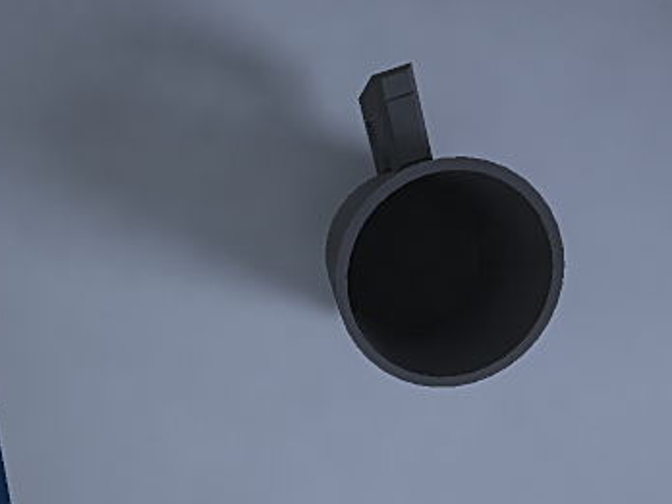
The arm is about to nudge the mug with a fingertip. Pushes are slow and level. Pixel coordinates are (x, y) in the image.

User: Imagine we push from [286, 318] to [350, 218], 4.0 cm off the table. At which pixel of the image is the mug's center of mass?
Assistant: [416, 246]

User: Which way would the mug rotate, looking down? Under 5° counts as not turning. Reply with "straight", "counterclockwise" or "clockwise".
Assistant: clockwise
